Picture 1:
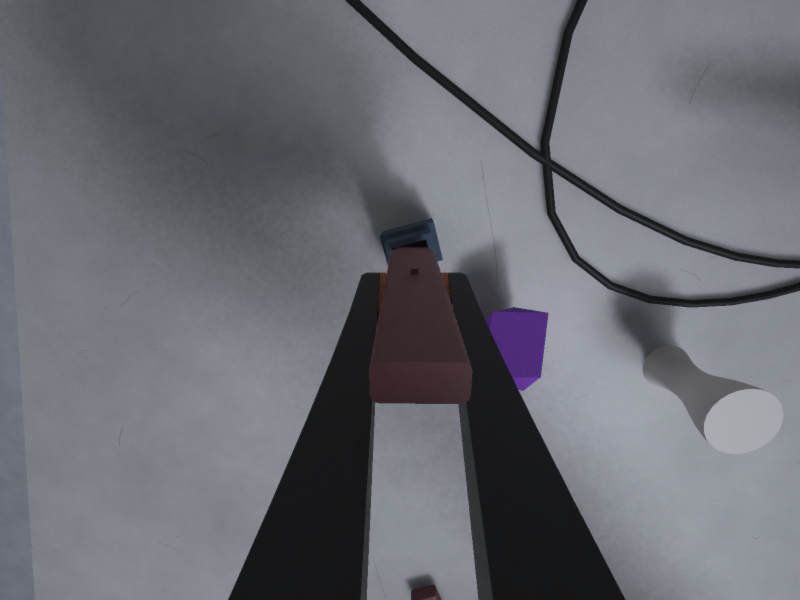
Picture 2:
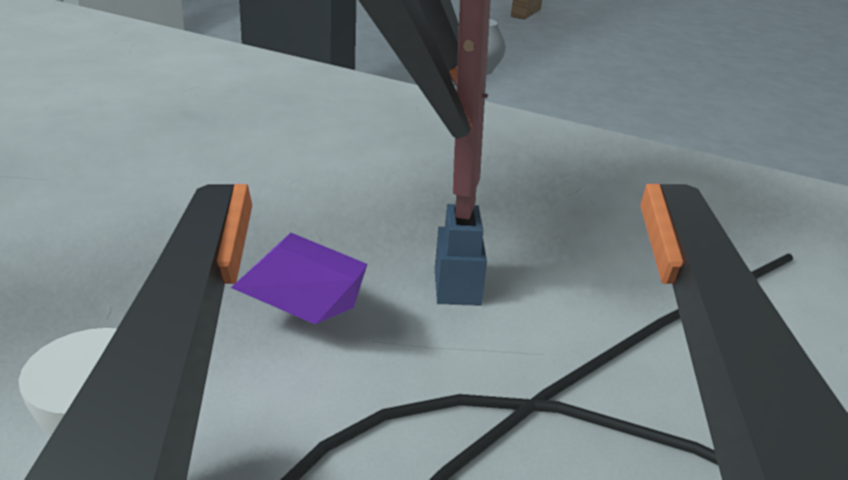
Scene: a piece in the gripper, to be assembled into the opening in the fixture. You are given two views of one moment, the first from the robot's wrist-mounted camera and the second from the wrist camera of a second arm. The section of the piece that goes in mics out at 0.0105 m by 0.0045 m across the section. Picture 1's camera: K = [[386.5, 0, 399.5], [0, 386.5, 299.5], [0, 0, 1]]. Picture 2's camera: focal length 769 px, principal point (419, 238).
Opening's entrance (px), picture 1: (411, 252)
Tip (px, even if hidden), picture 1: (412, 253)
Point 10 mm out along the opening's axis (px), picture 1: (410, 257)
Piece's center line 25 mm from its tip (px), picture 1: (413, 272)
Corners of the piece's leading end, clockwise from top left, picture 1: (397, 247), (426, 247), (426, 259), (397, 259)
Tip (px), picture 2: (465, 210)
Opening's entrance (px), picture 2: (464, 216)
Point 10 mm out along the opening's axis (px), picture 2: (467, 188)
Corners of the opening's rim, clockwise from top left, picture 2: (454, 206), (472, 207), (475, 226), (456, 225)
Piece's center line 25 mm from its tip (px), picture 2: (469, 137)
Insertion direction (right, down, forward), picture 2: [-0.06, 0.86, 0.51]
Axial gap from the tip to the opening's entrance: 2 mm
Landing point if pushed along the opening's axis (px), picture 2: (464, 216)
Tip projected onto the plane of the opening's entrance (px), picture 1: (412, 252)
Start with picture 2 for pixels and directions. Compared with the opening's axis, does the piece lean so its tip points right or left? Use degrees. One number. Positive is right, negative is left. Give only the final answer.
+3
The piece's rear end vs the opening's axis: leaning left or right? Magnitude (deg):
3 degrees left
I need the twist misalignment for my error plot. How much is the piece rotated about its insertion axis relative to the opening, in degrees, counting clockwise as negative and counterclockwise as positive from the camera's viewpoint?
-15°
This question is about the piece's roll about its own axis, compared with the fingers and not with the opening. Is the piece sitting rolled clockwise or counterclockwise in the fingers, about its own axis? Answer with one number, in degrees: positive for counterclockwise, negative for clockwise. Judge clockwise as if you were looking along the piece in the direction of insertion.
0
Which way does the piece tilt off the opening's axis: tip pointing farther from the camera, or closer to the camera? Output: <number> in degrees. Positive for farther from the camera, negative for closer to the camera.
+1
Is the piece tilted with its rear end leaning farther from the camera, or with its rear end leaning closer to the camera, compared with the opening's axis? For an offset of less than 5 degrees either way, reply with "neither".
neither
